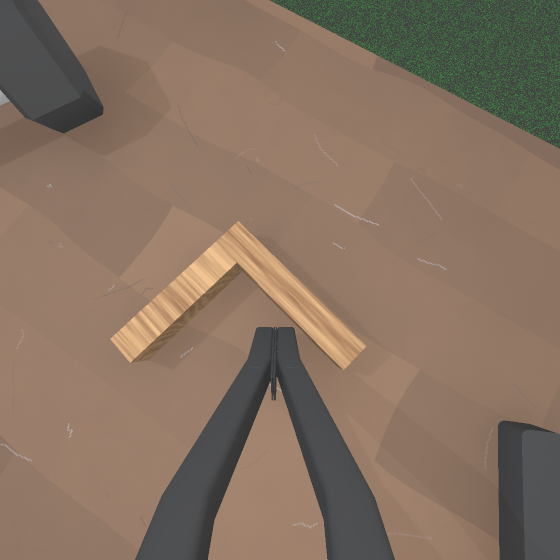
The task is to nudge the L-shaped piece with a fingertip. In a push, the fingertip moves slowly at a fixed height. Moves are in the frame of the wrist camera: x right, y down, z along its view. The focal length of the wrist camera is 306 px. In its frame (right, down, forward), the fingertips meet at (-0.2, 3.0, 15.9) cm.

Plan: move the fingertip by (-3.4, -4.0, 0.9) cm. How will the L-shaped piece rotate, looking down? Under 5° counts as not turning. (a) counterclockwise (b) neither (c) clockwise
b

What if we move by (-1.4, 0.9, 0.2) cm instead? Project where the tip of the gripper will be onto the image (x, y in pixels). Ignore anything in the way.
(249, 353)

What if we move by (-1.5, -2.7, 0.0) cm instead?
(247, 284)
